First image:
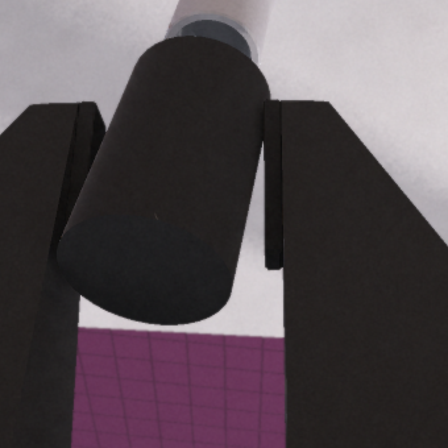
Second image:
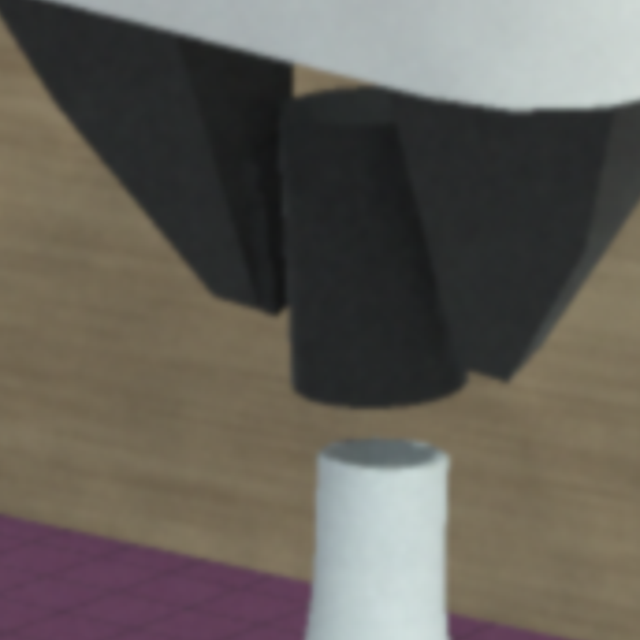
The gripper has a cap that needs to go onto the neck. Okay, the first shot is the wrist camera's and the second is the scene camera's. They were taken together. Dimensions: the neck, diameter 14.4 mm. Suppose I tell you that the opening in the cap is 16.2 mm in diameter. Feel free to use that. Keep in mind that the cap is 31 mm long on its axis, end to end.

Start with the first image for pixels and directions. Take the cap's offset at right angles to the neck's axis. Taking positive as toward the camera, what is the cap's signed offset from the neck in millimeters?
-1 mm

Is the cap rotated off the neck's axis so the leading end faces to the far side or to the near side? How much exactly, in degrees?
near side, 4°

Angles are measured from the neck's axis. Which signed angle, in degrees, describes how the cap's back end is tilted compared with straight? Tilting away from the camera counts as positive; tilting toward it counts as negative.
+4°

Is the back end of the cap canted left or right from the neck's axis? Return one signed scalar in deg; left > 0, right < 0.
1

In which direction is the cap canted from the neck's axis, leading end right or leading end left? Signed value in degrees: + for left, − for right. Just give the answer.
-1
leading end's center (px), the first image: (201, 92)
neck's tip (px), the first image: (211, 55)
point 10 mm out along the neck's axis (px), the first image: (199, 95)
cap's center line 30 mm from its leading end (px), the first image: (147, 264)
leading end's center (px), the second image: (380, 384)
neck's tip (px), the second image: (383, 453)
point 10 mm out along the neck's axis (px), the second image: (385, 365)
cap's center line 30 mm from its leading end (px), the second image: (370, 116)
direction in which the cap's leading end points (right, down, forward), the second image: [0.03, 0.95, 0.31]
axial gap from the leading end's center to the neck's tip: 8 mm
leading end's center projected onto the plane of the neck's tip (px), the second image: (377, 455)
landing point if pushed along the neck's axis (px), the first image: (211, 60)

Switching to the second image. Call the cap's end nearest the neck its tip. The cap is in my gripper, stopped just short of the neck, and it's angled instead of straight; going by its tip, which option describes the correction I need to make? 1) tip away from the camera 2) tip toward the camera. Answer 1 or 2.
2

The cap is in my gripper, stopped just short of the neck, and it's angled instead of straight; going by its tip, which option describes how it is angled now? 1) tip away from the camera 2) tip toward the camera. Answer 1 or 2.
1
